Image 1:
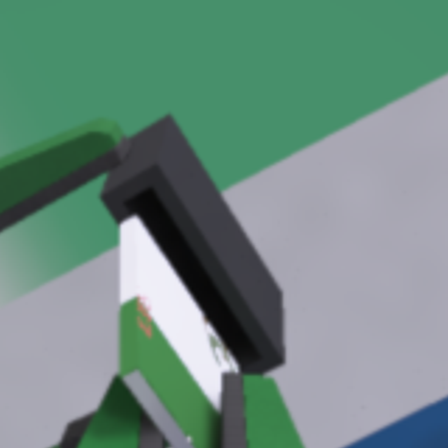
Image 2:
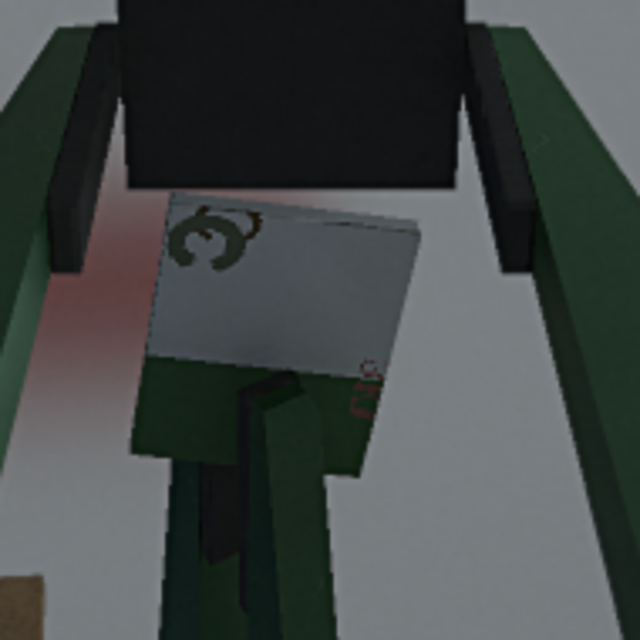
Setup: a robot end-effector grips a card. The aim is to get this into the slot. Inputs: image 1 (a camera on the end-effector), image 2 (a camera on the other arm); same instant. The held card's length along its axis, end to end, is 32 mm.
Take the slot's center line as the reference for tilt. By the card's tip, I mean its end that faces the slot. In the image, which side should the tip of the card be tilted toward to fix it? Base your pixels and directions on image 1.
Right

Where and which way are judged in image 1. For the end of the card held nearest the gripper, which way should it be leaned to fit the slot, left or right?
left

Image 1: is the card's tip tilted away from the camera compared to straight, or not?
no

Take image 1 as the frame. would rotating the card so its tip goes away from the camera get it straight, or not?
yes

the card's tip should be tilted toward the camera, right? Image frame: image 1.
no

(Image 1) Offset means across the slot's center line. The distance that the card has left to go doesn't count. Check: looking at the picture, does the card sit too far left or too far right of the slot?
Too far left

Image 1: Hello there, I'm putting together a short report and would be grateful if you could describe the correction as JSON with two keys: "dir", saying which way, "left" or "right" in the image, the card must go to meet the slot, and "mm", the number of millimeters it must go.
{"dir": "right", "mm": 1.4}

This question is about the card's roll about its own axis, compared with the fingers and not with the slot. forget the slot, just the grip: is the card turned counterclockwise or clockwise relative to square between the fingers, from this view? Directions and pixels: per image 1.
counterclockwise

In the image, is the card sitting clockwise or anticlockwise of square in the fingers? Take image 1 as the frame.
anticlockwise

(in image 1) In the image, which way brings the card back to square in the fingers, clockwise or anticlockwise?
clockwise

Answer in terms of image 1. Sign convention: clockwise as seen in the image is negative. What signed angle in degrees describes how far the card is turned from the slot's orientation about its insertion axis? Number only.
-2

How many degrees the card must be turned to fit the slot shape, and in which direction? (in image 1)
2° counterclockwise

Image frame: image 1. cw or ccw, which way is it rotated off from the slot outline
cw
